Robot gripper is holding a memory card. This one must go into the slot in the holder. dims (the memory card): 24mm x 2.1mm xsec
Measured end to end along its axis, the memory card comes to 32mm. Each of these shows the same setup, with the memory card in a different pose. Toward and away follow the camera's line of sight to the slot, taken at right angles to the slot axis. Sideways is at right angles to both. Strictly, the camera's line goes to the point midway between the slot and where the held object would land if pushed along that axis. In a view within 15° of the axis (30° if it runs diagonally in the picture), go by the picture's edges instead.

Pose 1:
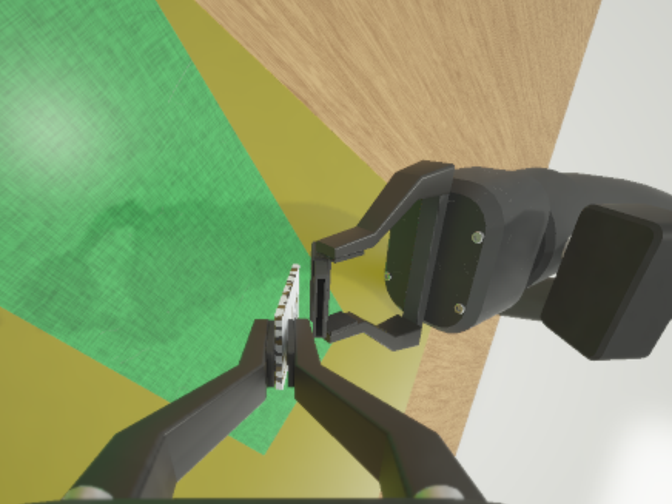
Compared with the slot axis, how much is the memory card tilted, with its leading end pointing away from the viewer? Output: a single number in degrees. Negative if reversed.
-1
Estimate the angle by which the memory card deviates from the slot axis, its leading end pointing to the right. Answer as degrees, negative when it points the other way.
+5
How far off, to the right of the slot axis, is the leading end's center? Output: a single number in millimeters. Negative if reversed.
-8.8
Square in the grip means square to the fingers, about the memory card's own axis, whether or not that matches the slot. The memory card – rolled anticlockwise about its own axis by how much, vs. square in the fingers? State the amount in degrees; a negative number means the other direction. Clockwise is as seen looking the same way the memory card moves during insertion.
-1
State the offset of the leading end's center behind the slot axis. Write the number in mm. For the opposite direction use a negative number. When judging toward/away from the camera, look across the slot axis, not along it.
-9.6
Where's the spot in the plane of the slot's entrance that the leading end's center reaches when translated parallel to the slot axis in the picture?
x=296, y=284
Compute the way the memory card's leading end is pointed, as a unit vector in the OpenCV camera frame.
[0.15, -0.50, 0.85]

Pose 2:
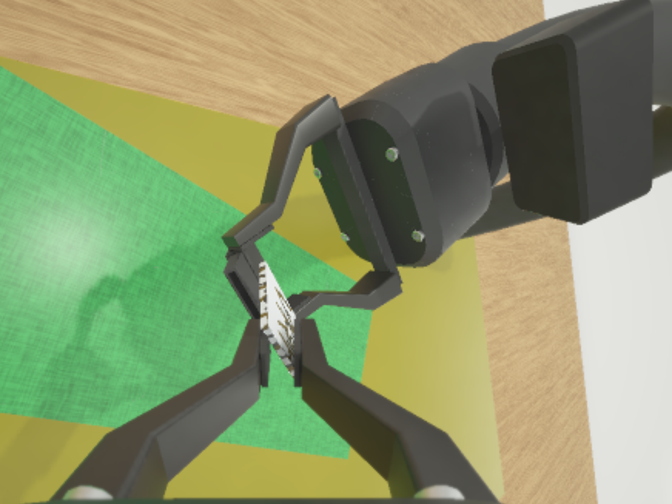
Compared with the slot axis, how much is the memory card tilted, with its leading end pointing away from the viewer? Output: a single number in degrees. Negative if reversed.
-6
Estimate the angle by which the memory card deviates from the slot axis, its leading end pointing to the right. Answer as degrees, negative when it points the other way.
-6
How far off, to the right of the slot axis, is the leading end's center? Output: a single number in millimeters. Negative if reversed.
+9.3
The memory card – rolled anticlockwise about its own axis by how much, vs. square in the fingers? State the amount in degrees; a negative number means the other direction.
+23
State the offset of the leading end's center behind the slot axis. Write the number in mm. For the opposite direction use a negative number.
-6.8
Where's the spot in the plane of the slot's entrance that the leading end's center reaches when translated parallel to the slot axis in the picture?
x=278, y=288
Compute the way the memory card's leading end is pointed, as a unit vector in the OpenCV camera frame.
[-0.08, -0.59, 0.80]

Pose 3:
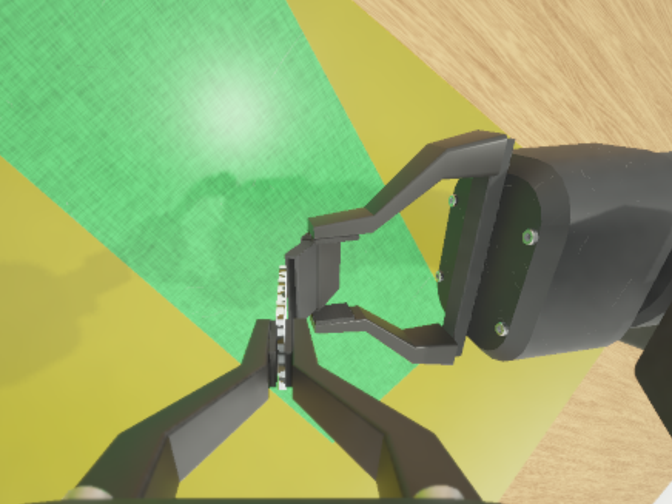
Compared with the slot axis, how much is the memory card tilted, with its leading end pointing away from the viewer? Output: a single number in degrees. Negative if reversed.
+22
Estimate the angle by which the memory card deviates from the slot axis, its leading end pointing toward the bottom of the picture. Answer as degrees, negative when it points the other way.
-19
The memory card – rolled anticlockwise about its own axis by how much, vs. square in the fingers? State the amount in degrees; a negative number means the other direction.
0
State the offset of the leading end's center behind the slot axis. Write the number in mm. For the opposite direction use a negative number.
+1.9
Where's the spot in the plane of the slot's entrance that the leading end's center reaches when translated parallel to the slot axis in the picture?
x=288, y=294
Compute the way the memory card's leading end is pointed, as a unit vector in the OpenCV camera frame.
[0.00, -0.49, 0.87]
